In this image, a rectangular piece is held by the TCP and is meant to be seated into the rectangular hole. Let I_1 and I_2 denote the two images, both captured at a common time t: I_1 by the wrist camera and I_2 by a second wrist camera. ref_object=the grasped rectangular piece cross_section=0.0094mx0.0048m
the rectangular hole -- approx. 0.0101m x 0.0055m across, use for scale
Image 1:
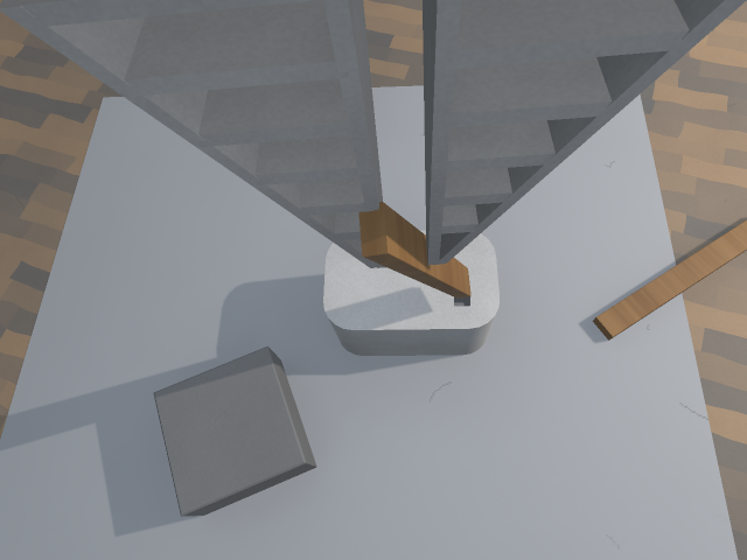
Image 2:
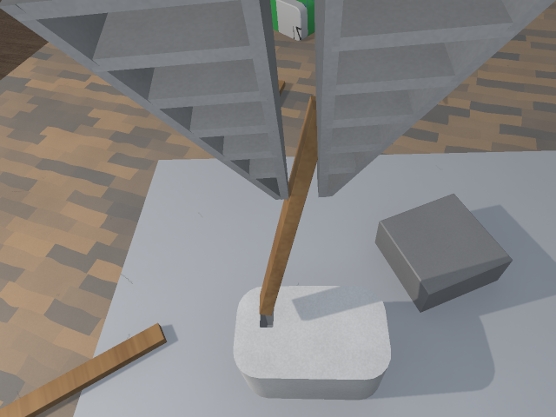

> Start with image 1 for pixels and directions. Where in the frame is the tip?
(462, 283)

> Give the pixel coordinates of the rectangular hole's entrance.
(461, 292)

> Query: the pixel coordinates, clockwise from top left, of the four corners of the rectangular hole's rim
(452, 278), (469, 278), (470, 306), (454, 306)

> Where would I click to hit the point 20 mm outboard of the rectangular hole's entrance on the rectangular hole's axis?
(466, 268)

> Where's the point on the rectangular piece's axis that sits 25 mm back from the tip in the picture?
(445, 273)

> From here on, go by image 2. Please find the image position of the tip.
(265, 305)

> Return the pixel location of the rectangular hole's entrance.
(267, 315)

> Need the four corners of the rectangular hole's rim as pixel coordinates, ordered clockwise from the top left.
(261, 303), (274, 303), (273, 327), (259, 327)

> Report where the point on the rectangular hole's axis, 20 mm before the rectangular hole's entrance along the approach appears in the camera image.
(261, 294)

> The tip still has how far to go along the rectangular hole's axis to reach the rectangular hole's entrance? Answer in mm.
9.1 mm

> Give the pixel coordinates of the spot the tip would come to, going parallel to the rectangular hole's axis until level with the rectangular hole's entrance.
(268, 314)

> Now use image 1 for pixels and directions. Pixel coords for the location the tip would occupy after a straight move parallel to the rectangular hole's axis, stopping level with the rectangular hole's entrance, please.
(460, 293)

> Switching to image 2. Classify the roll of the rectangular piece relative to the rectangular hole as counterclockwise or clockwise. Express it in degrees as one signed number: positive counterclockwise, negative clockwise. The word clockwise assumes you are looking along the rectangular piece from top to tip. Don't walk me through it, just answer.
2

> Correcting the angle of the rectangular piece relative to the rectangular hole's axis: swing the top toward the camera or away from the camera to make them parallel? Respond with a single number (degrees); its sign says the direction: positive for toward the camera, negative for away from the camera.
10

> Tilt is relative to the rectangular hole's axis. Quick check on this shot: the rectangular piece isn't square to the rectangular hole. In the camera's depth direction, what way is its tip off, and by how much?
Toward the camera, 10°

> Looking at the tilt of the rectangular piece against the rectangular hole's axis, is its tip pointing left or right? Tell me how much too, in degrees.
19 degrees left

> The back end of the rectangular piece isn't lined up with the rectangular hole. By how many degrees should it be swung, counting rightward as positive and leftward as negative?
-19°

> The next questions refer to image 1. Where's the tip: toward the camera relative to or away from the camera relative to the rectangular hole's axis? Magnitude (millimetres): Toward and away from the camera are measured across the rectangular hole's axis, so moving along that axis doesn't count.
0.5 mm toward
